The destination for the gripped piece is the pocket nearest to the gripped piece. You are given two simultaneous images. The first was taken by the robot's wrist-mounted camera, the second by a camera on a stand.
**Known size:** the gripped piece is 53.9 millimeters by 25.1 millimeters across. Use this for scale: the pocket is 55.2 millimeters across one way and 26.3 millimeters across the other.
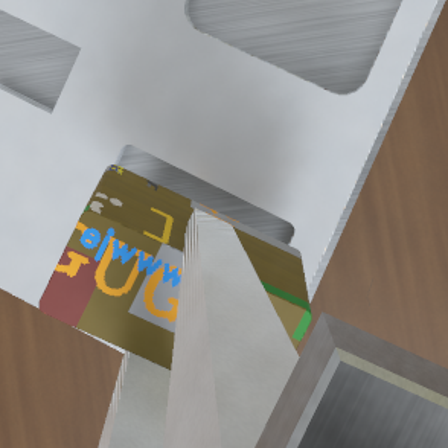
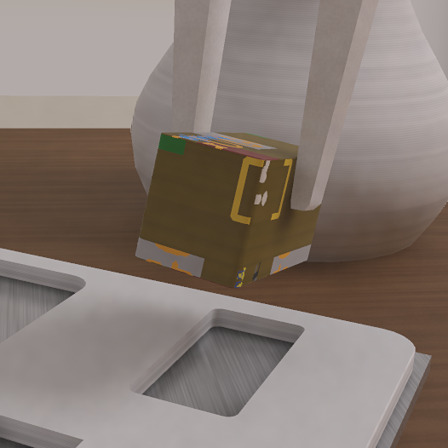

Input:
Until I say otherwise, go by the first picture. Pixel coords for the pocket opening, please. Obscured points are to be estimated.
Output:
[190, 225]
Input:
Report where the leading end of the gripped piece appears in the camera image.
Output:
[185, 250]
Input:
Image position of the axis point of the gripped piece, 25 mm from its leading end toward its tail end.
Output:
[177, 303]
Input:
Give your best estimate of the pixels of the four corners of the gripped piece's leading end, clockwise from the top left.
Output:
[109, 161], [304, 251], [259, 336], [67, 248]
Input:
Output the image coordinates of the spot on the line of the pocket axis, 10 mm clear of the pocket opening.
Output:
[183, 235]
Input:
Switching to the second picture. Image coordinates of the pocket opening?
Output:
[223, 356]
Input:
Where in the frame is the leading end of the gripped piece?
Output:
[227, 258]
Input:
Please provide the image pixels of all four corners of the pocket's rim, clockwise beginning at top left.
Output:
[125, 390], [214, 307], [307, 327], [234, 419]
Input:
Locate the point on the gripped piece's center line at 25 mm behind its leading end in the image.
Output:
[250, 157]
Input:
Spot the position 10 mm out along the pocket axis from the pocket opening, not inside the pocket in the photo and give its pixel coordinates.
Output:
[225, 318]
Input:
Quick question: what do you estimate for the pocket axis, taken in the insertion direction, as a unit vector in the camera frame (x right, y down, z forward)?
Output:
[-0.03, 0.95, 0.31]
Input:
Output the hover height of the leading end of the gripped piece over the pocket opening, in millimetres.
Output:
24 mm
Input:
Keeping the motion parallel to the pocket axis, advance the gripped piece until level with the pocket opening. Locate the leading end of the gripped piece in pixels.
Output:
[221, 349]
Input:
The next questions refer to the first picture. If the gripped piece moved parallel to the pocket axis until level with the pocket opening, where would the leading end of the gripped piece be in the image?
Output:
[202, 224]
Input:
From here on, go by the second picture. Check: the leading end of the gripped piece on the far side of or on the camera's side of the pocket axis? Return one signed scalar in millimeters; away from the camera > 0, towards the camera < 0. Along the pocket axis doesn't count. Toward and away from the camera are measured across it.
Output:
3
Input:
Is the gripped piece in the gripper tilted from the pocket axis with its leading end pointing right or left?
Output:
left
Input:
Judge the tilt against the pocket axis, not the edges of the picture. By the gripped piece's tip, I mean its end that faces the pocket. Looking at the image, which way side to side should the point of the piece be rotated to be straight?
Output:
Right
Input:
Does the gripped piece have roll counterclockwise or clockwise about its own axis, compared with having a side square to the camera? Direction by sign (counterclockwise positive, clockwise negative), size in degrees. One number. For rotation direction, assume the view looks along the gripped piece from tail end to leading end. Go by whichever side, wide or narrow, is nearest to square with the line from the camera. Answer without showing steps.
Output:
-19
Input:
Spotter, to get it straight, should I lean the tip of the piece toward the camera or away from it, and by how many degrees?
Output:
Away from the camera, 8°
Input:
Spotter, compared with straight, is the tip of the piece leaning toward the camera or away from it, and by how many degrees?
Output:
Toward the camera, 8°
